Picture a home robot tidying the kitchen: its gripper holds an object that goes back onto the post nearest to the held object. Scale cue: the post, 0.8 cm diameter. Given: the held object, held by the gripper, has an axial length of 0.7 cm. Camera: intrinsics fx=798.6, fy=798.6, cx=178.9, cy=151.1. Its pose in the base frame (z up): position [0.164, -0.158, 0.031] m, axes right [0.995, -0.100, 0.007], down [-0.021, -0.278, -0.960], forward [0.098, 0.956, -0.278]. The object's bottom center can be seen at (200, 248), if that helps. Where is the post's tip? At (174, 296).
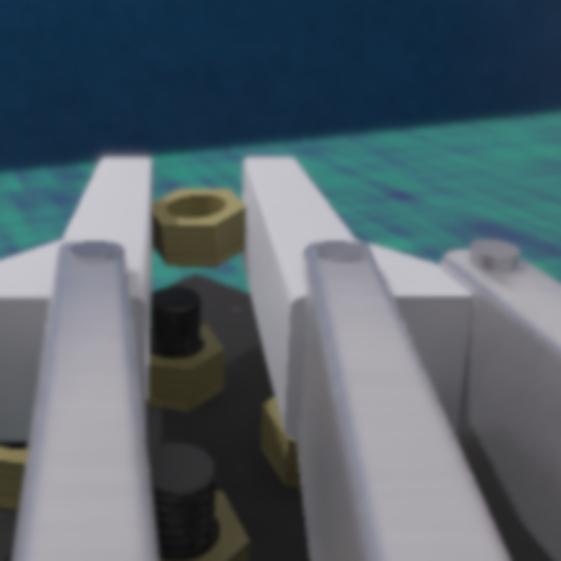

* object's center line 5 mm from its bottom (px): (197, 217)
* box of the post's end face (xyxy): [148, 285, 201, 309]
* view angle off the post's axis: 63.5°
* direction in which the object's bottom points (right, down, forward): [0.09, 0.94, 0.33]
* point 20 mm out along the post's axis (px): (175, 163)
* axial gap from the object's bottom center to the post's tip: 5.2 mm
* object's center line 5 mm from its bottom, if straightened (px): (200, 216)
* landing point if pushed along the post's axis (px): (199, 280)
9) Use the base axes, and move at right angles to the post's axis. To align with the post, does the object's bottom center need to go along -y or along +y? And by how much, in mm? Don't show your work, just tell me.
-y, 5.2 mm
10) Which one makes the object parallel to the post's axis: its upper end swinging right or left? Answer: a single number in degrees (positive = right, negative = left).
5.4
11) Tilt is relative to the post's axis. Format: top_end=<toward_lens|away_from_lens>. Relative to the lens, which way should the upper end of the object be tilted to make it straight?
top_end=away_from_lens
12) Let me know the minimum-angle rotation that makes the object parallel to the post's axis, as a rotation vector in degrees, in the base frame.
[-2, 6, 0]
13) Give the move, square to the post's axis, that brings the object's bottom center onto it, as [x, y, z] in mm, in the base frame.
[-4.3, -5.2, 0.0]
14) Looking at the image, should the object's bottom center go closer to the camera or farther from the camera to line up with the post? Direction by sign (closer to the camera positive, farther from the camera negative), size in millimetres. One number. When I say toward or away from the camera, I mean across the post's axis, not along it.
5.6
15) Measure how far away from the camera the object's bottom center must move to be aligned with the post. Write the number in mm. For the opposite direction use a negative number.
-5.6
